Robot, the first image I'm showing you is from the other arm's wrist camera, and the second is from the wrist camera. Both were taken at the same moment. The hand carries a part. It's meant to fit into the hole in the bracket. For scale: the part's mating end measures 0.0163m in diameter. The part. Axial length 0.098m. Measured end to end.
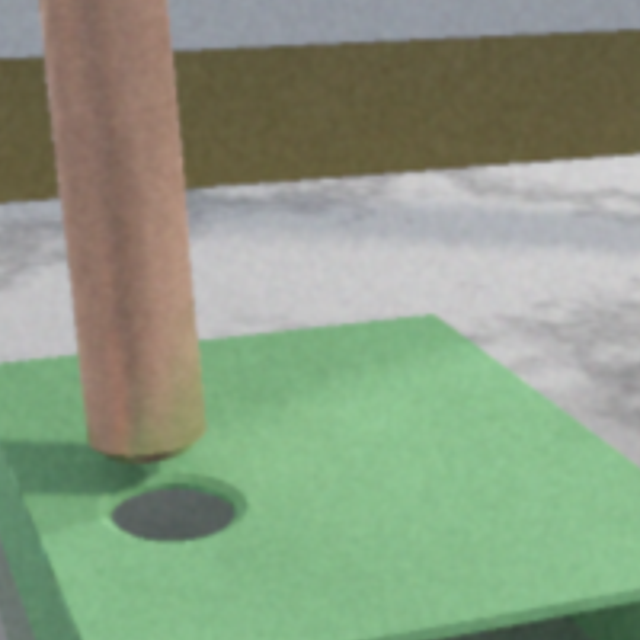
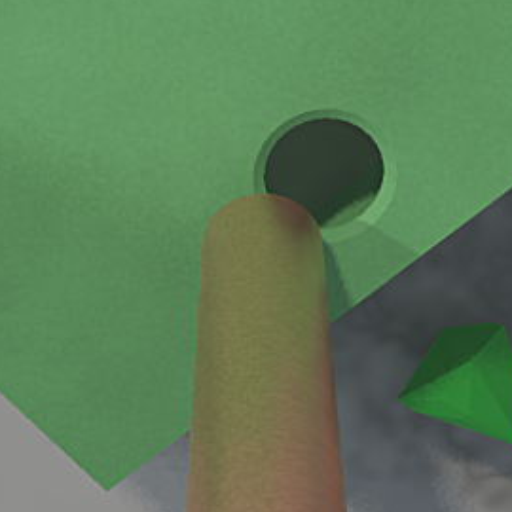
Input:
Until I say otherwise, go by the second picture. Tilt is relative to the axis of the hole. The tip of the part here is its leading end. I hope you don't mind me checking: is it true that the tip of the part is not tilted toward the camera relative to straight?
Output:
No
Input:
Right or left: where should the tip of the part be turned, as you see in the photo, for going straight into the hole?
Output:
left
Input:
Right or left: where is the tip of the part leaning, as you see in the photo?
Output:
right
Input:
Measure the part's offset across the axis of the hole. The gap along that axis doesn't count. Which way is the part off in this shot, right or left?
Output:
It's off to the left.
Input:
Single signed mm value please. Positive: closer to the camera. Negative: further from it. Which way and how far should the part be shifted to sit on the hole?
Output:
5.7
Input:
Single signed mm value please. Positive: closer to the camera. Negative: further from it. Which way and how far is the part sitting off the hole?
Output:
-5.7
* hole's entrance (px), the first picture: [172, 505]
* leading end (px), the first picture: [148, 447]
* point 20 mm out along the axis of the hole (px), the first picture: [171, 362]
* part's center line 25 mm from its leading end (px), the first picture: [130, 269]
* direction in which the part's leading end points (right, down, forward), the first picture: [0.08, 0.97, 0.23]
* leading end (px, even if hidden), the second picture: [261, 239]
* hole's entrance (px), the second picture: [324, 177]
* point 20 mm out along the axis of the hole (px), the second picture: [340, 236]
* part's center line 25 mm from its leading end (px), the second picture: [263, 344]
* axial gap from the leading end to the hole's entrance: 0.0032 m
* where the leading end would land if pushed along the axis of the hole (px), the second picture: [260, 229]
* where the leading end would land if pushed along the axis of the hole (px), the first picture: [148, 468]
